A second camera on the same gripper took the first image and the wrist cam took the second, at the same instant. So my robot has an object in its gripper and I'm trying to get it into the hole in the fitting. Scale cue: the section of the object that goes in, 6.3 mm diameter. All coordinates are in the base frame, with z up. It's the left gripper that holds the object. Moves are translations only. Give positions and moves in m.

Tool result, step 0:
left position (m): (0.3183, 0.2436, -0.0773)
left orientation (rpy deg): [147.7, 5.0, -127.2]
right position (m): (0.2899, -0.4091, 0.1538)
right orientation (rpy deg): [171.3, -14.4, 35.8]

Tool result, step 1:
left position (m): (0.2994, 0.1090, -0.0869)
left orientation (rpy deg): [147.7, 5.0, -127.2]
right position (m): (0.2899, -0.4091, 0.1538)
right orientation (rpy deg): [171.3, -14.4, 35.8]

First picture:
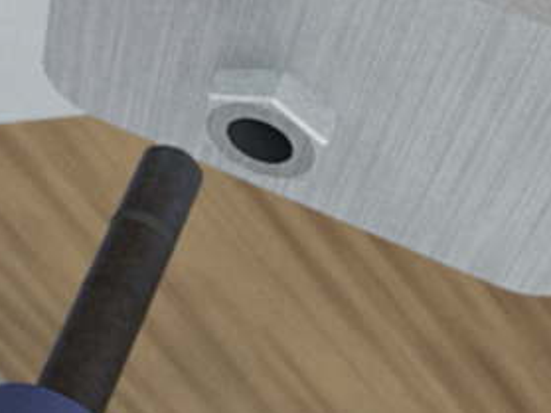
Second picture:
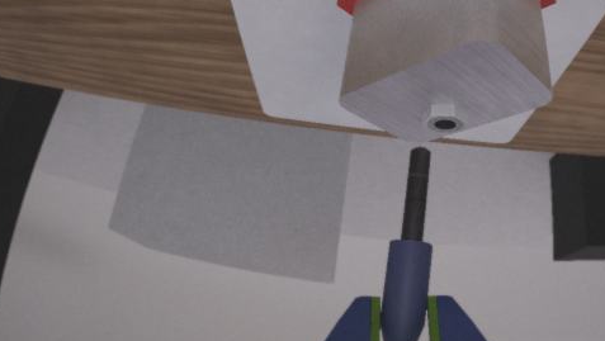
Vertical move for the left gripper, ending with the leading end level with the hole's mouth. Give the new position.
(0.2994, 0.1090, -0.0950)

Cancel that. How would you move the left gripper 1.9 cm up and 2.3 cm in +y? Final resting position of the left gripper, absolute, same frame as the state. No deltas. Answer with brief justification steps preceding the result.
Now at (0.2994, 0.1090, -0.0869)
Move by (0.0000, 0.0230, 0.0190)
x: 0.2994 + 0.0000 = 0.2994
y: 0.1090 + 0.0230 = 0.1320
z: -0.0869 + 0.0190 = -0.0679
=> (0.2994, 0.1320, -0.0679)
